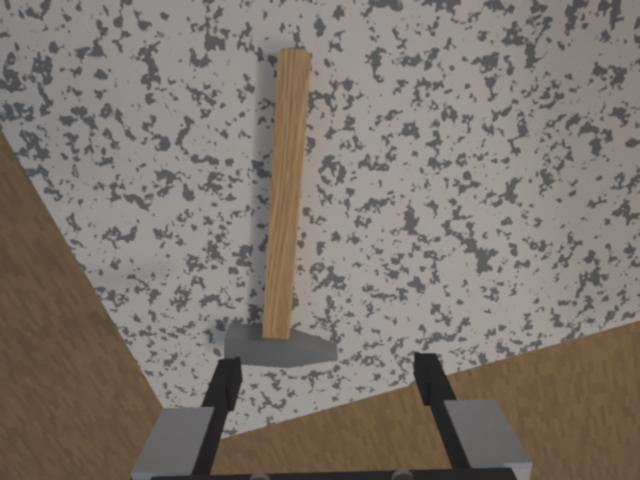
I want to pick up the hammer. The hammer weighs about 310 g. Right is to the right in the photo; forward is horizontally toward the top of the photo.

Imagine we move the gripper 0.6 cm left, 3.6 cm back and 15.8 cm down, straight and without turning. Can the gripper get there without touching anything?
No

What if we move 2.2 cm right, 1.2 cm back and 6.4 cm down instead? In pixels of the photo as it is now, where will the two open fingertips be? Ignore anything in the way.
(304, 312) and (425, 309)

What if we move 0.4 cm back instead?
(242, 375) and (412, 370)

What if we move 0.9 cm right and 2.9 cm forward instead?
(261, 298) and (444, 292)

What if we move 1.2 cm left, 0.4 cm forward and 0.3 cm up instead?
(207, 363) and (384, 358)
